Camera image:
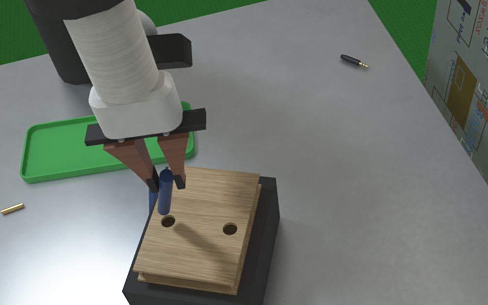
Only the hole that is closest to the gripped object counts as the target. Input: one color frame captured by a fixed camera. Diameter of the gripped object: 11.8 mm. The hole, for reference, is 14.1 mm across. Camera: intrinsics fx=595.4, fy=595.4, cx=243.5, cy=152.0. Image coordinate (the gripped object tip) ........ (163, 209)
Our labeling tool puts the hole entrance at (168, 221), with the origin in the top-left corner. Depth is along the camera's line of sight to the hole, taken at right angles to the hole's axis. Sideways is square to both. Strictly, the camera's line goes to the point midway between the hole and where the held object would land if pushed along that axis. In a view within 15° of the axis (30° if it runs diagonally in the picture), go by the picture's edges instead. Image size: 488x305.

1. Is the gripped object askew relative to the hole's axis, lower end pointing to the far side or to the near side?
Far side

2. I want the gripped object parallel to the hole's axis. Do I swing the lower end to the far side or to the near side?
Near side

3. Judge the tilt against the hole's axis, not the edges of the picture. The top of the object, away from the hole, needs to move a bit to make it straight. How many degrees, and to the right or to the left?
7.9° to the left

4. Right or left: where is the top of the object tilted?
right

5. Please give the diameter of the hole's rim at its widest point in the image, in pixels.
15

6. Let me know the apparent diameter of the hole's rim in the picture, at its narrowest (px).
12

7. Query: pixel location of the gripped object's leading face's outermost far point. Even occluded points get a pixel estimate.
(161, 203)

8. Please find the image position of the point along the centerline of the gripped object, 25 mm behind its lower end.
(164, 200)

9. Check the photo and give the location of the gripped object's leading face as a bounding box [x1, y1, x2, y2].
[157, 203, 170, 215]

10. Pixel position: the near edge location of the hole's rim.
(170, 226)

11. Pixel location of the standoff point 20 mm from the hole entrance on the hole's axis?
(163, 209)

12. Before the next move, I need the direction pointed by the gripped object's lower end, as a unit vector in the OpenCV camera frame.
[-0.15, 0.40, 0.90]

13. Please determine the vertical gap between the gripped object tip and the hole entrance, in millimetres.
21

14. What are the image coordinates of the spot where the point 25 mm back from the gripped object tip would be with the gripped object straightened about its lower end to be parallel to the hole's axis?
(157, 194)

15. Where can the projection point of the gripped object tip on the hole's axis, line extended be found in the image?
(163, 209)

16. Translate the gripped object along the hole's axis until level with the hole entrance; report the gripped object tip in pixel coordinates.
(168, 221)

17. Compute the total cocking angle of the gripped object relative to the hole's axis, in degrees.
21.0
